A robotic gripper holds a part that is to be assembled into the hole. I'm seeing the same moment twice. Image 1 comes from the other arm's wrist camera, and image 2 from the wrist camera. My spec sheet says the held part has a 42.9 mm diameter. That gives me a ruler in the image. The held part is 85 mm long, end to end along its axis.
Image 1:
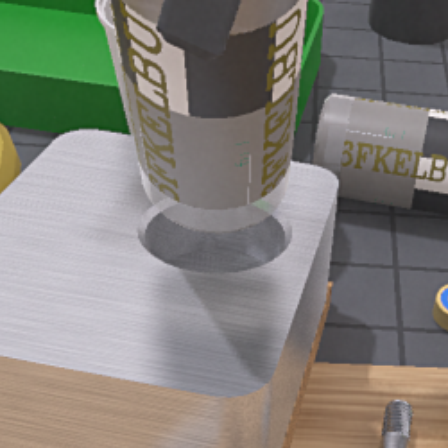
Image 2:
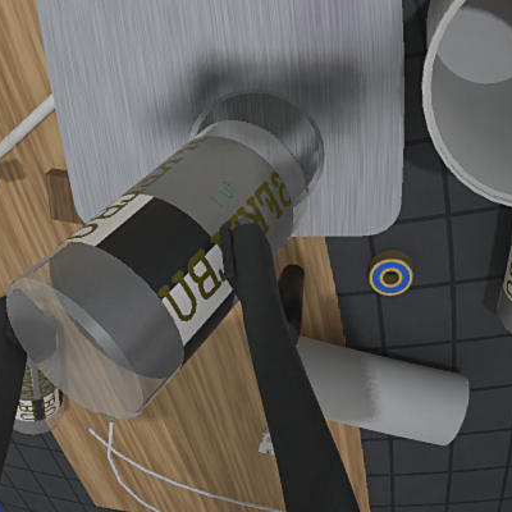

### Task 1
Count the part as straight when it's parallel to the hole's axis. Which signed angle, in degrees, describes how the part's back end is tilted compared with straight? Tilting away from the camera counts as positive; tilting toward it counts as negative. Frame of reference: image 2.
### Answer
+13.1°
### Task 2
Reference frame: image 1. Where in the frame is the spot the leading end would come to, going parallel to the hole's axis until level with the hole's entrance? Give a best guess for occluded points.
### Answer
[217, 228]
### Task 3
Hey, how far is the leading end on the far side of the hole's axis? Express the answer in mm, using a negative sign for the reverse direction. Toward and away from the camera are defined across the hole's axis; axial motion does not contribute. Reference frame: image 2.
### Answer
0.4
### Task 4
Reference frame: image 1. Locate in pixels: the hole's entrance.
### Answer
[215, 228]
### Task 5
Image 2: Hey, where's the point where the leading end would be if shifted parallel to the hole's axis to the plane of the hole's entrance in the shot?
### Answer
[256, 156]
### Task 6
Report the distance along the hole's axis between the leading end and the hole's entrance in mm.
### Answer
17.7 mm
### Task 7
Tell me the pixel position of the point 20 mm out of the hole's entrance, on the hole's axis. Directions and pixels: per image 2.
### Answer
[248, 180]
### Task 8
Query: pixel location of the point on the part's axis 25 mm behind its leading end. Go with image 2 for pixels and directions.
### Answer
[208, 221]
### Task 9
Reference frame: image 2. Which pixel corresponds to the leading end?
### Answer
[250, 178]
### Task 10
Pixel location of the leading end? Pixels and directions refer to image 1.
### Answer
[216, 175]
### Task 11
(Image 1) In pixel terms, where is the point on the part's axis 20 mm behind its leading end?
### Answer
[214, 126]
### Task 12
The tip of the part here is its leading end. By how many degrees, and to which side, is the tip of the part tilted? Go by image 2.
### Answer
19.7° to the right
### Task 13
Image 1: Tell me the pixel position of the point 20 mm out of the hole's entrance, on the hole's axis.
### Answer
[214, 168]
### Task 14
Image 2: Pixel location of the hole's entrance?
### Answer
[255, 155]
